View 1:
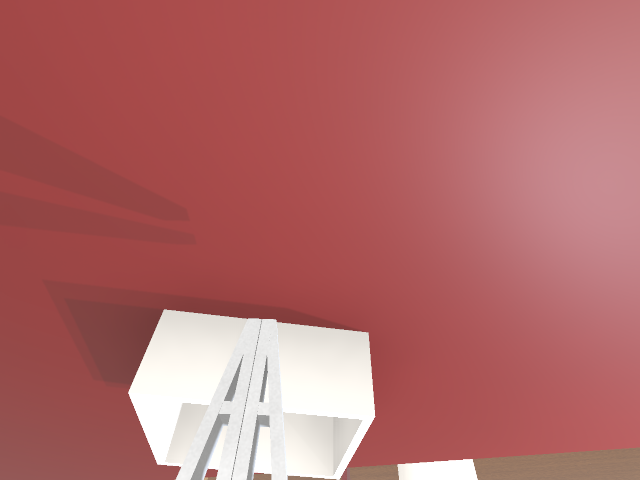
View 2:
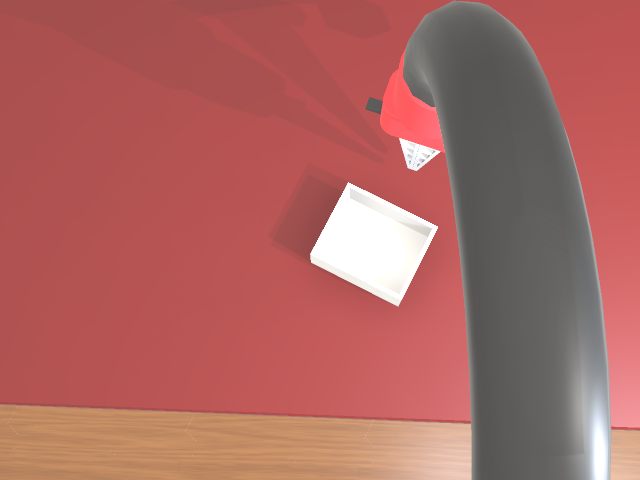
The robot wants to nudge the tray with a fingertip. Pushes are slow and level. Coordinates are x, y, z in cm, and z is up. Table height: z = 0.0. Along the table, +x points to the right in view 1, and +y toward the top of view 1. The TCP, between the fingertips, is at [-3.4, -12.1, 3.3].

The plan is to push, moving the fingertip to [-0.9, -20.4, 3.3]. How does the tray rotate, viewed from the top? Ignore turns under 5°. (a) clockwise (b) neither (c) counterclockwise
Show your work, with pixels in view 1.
The push goes from [262, 323] to [334, 432].
In view 1, it goes mostly down.
The center of mass is at [260, 391]. Projected to the push's height, it's at [254, 428].
The push's line passes right of the center of mass.
Pushing down, right of the center of mass, turns it clockwise.
Answer: a

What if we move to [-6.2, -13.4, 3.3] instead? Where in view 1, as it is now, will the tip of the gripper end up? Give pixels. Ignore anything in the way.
[186, 345]
